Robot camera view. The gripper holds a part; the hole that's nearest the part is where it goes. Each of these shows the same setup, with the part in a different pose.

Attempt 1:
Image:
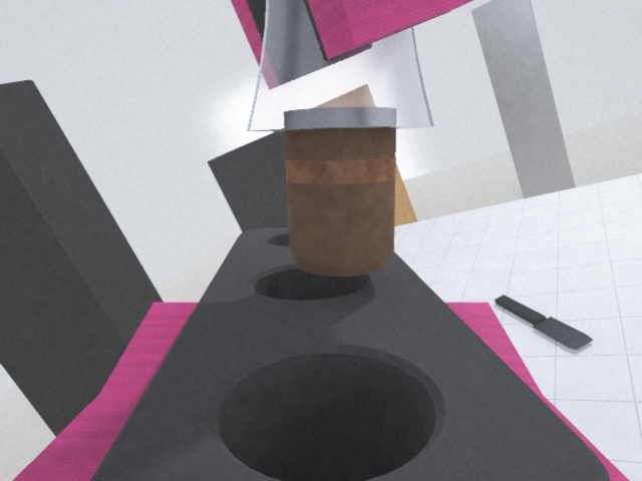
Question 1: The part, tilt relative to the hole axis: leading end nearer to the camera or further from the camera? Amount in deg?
1° further
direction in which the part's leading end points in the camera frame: [0.02, 0.97, 0.23]

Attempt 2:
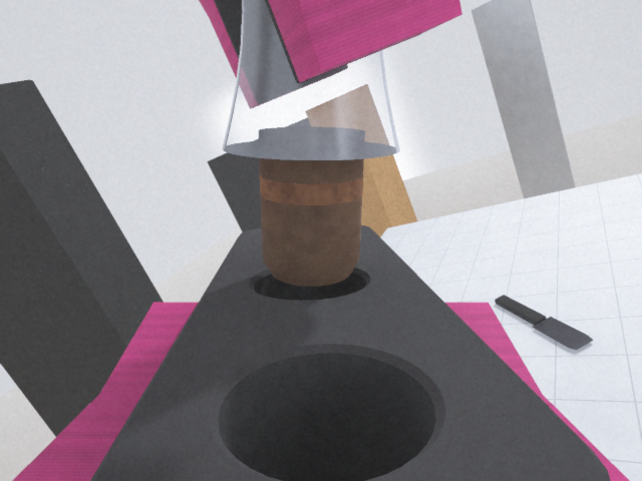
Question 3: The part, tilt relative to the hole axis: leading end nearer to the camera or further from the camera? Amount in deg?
7° further
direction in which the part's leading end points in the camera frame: [-0.01, 0.95, 0.32]

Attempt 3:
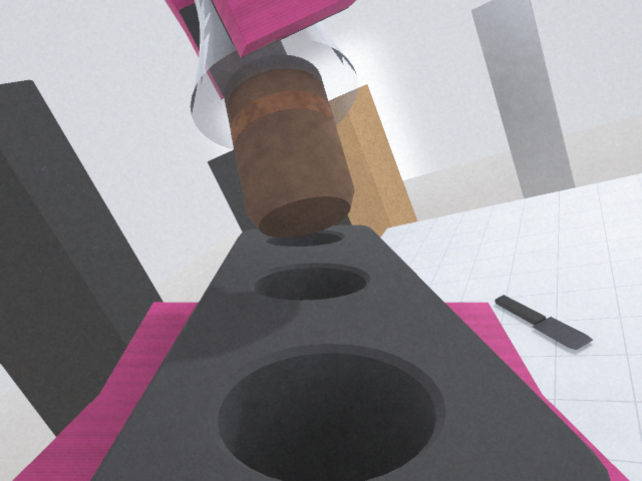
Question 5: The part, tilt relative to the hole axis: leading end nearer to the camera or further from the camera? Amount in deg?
32° nearer
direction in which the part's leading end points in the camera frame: [0.23, 0.92, -0.32]
